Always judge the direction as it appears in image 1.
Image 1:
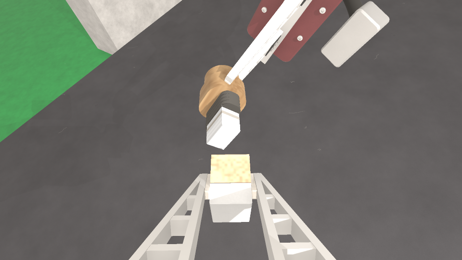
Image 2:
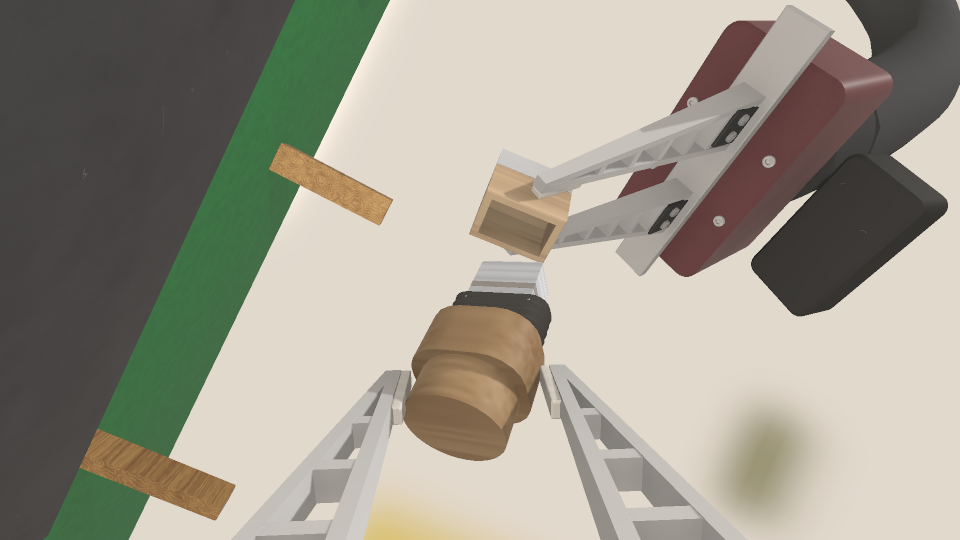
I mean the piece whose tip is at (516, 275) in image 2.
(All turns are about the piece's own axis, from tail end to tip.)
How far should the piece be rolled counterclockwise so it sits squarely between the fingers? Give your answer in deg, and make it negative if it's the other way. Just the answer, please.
+12.5
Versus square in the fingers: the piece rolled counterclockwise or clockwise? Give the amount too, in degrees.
clockwise, 12.5°
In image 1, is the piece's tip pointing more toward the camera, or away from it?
toward
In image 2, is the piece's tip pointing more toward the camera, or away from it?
away
